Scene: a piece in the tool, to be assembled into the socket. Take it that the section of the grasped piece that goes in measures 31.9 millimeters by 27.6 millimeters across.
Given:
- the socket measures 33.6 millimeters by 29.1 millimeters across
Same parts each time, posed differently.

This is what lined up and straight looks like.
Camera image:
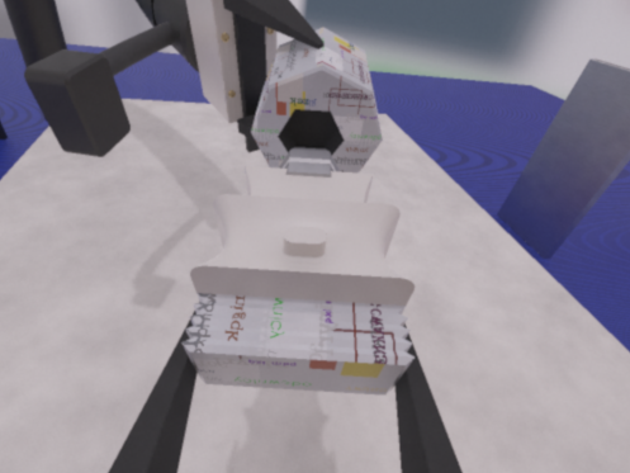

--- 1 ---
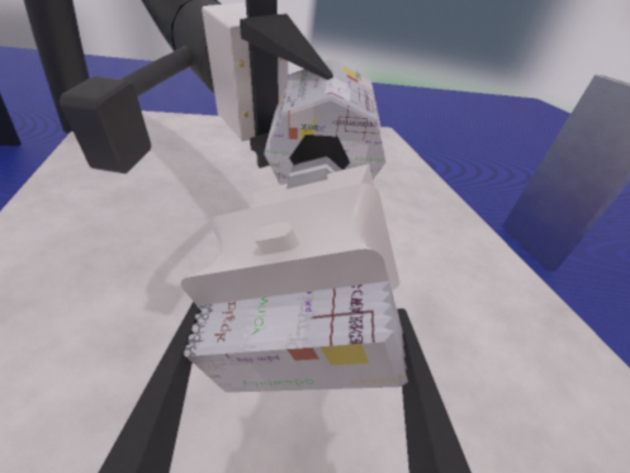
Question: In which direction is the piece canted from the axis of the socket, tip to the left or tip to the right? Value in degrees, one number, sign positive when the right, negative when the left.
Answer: 3

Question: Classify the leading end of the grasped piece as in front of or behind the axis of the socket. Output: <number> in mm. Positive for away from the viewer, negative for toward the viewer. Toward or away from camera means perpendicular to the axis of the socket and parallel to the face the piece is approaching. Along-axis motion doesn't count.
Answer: -8

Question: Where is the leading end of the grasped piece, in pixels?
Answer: [320, 181]

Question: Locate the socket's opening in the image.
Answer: [319, 160]

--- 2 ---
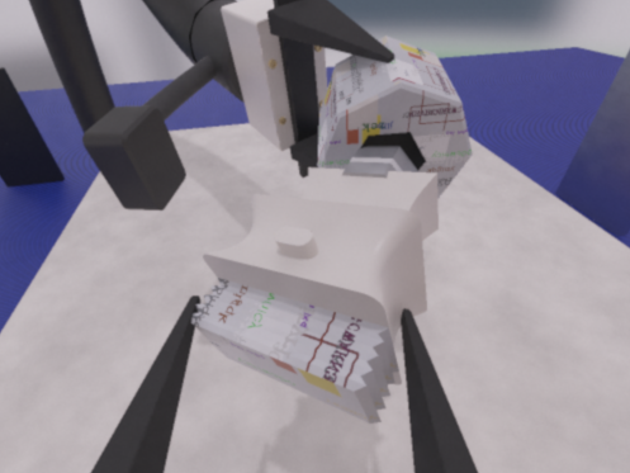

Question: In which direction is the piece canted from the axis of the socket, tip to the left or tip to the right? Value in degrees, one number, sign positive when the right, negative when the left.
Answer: 25

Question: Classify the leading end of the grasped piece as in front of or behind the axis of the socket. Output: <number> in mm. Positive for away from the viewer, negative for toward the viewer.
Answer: -2

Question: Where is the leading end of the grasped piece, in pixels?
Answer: [386, 170]

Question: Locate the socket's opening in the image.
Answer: [386, 164]

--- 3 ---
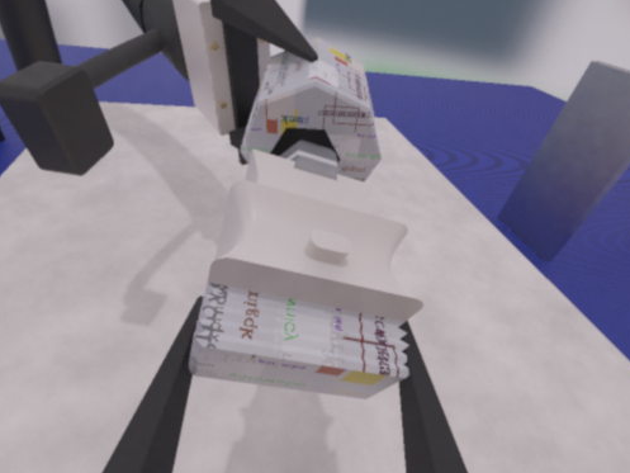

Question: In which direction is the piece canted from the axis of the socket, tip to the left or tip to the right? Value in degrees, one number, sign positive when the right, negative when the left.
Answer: -1

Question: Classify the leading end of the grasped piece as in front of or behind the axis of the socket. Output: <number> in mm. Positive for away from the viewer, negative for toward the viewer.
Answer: -2

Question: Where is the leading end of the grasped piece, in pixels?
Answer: [306, 165]

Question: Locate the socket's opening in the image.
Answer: [304, 157]

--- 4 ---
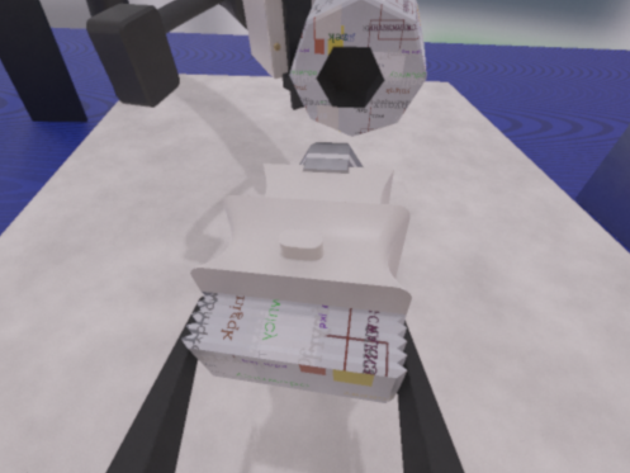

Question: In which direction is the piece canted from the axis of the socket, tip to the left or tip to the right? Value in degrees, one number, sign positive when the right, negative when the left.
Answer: 0

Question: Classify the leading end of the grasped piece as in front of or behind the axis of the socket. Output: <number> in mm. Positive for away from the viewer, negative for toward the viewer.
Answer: 15

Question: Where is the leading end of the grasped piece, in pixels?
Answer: [332, 164]

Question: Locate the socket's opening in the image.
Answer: [349, 79]

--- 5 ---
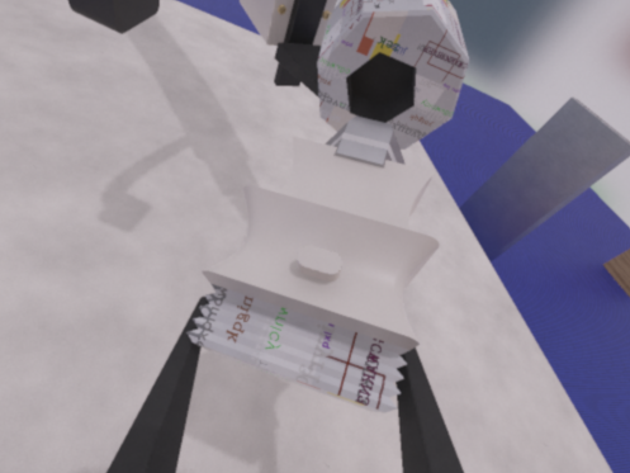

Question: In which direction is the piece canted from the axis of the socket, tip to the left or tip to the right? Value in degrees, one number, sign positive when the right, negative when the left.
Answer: 12

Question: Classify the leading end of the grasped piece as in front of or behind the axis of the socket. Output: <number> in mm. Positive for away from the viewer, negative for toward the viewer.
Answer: 2

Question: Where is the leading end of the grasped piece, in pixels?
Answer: [368, 142]

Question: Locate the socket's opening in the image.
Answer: [380, 91]

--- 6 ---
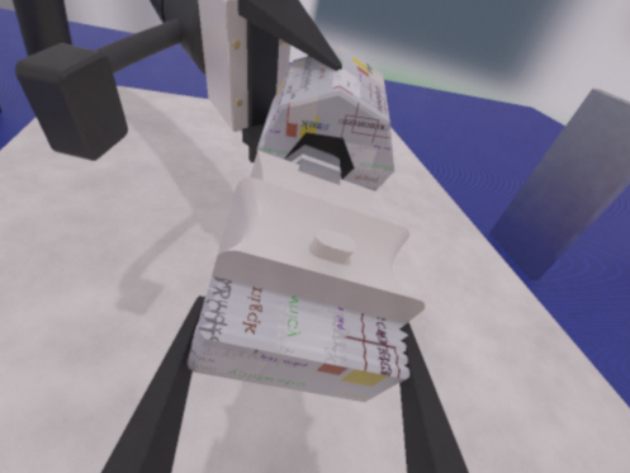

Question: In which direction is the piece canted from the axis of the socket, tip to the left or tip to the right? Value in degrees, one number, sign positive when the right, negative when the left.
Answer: -3

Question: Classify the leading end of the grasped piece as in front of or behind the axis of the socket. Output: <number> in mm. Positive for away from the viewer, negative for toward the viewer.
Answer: -2

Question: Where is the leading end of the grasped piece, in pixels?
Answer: [309, 170]

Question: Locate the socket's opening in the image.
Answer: [319, 162]

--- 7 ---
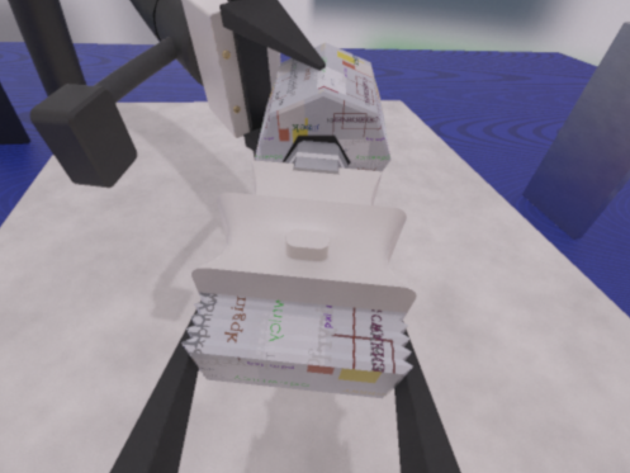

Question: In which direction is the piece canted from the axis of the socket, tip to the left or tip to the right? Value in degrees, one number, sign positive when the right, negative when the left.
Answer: 2

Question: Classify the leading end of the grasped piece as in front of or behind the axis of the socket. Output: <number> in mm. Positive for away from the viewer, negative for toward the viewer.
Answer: -9

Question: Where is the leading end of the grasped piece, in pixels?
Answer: [317, 164]

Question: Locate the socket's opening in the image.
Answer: [316, 161]
